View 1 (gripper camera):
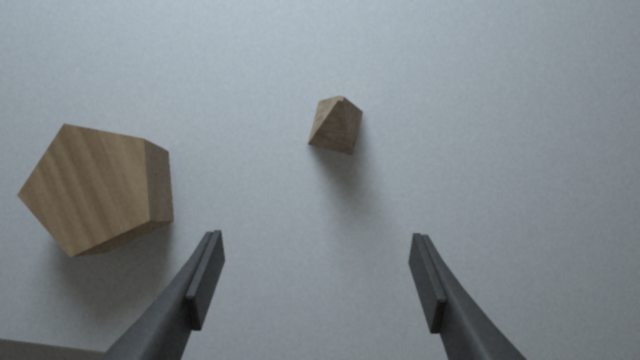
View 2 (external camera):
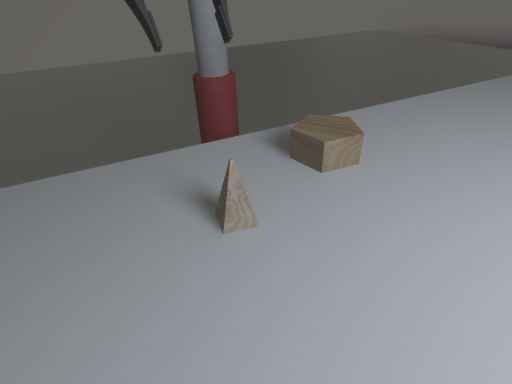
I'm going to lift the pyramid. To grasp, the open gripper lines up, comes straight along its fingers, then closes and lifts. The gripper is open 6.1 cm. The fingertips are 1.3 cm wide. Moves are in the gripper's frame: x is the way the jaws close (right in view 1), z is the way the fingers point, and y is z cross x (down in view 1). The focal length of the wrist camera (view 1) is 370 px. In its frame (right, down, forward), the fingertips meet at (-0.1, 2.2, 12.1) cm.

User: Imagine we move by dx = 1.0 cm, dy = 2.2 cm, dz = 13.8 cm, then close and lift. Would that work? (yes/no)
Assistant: no

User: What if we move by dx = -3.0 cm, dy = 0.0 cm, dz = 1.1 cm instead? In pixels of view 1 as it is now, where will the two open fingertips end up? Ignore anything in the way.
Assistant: (146, 225) and (319, 227)

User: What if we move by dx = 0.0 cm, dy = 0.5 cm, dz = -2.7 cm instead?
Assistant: (202, 322) and (430, 325)

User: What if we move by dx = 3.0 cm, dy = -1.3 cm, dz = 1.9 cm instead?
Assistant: (316, 184) and (486, 187)

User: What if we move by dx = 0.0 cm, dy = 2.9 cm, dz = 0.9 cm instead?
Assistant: (237, 290) and (395, 292)

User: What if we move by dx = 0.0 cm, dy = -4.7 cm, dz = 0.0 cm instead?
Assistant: (205, 103) and (432, 107)

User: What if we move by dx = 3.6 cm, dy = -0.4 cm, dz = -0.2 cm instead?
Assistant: (333, 240) and (525, 242)

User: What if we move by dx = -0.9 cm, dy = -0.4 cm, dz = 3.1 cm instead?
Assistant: (217, 187) and (371, 189)

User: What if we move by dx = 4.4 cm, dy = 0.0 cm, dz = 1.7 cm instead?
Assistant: (355, 218) and (520, 220)
